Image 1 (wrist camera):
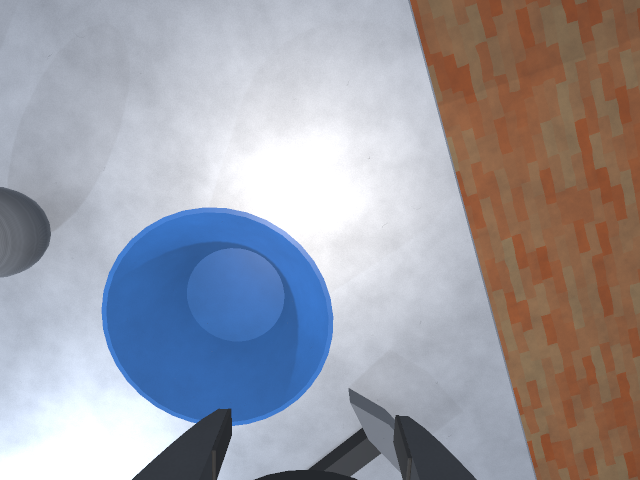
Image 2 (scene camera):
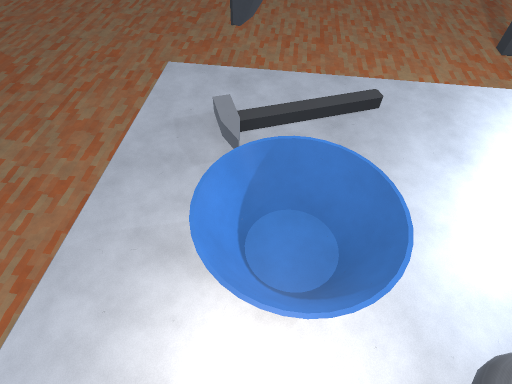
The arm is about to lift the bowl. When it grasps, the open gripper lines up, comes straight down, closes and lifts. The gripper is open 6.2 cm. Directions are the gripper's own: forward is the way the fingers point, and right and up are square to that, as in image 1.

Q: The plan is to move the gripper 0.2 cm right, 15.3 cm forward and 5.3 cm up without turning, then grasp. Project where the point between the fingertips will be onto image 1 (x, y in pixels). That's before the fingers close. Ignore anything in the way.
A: (323, 227)

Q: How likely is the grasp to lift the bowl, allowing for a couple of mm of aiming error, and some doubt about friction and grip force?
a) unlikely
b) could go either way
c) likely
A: a
